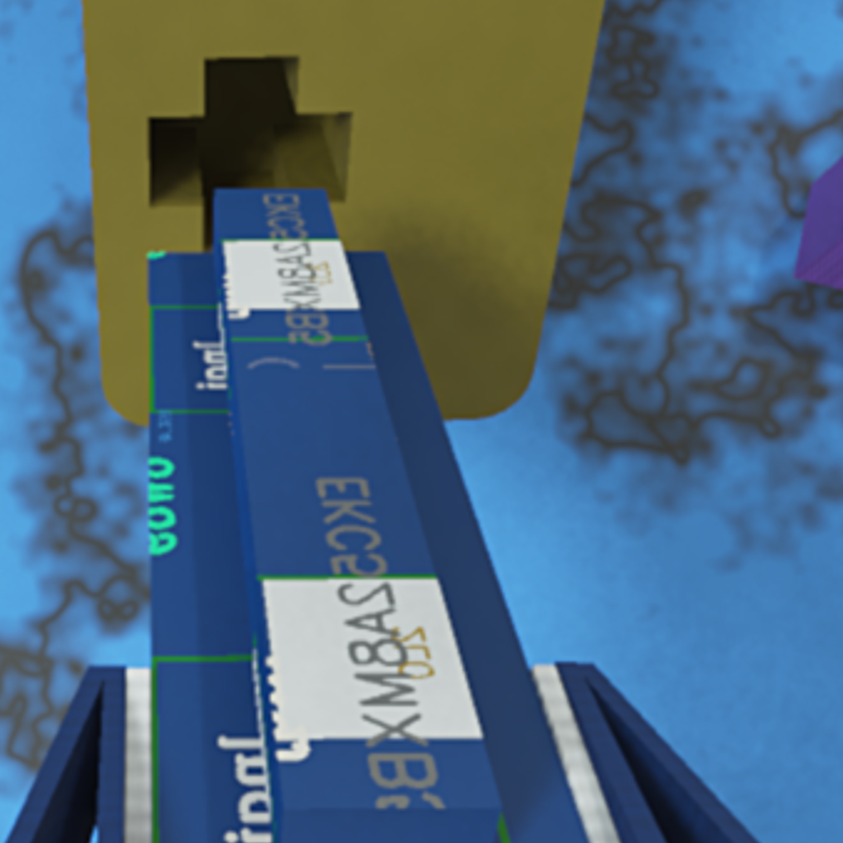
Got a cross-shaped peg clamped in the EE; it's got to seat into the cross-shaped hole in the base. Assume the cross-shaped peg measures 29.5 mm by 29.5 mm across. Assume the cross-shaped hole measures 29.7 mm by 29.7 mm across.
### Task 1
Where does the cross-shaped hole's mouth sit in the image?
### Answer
(248, 160)

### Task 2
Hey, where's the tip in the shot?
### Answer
(263, 300)

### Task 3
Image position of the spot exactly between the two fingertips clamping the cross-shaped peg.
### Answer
(333, 718)

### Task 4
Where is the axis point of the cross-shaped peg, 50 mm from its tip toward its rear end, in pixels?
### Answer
(301, 534)

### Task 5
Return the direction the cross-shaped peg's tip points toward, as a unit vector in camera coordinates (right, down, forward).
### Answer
[0.00, -0.63, 0.78]

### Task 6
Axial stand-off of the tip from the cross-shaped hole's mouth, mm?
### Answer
36.5 mm

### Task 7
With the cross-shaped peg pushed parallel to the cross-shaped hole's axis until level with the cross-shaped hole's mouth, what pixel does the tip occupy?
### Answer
(245, 190)

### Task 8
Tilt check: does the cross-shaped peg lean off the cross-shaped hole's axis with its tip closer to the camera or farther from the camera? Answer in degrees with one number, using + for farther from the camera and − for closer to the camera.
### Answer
0

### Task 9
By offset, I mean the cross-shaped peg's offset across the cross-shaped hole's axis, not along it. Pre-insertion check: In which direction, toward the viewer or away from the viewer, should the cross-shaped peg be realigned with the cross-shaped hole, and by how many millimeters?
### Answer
Toward the viewer, 4.4 mm

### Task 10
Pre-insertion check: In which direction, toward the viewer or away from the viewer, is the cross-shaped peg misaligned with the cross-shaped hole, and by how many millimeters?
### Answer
Away from the viewer, 4.4 mm

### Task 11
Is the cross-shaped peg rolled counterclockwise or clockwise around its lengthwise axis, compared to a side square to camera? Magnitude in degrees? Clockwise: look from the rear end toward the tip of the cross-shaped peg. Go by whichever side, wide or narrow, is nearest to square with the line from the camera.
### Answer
Clockwise, 11 deg

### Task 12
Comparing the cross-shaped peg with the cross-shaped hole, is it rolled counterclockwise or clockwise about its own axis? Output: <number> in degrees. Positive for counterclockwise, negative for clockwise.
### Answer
-1

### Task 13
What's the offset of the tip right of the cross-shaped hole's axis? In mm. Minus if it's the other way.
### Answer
-1.1

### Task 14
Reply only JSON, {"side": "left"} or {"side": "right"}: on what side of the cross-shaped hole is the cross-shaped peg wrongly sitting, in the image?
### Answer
{"side": "left"}
